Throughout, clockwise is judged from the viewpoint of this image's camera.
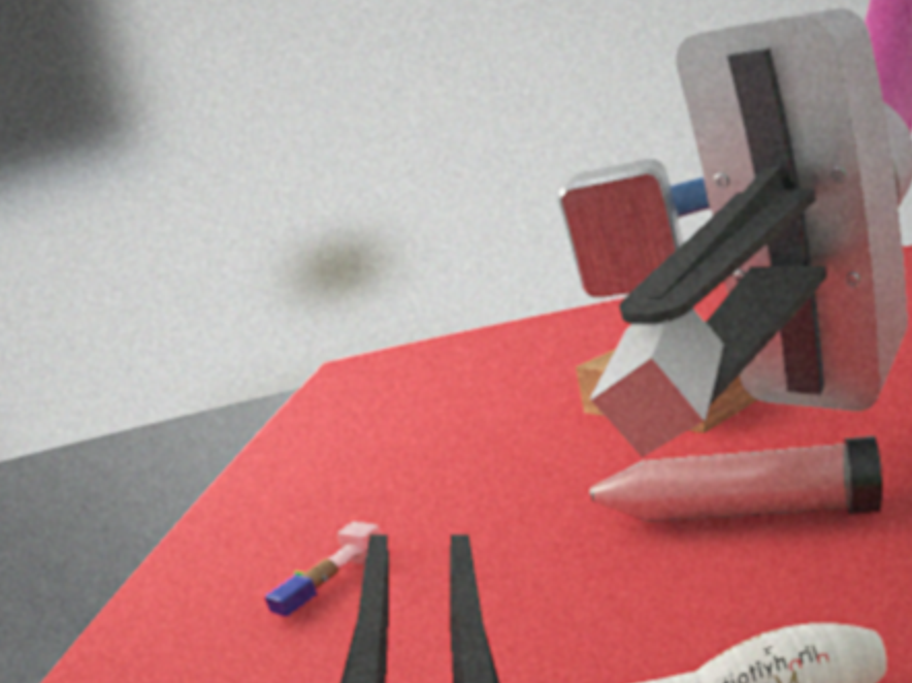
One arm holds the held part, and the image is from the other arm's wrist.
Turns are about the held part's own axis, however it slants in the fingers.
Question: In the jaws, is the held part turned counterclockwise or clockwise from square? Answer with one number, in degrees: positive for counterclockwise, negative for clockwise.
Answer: 30
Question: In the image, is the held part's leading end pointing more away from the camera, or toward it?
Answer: toward
